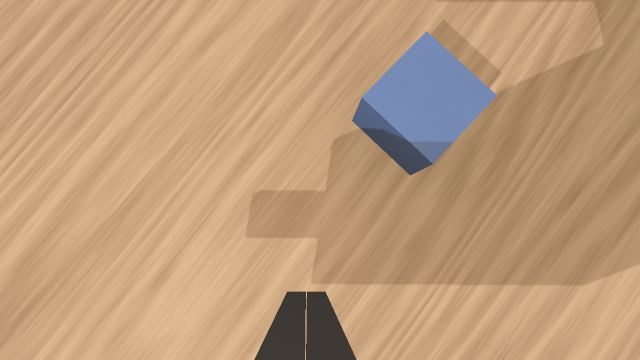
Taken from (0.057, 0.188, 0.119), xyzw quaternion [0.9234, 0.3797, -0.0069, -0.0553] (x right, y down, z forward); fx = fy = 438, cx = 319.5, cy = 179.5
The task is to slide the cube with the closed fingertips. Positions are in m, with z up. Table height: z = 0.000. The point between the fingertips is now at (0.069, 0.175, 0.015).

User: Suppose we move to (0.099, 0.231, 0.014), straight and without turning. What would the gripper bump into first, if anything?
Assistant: Nothing
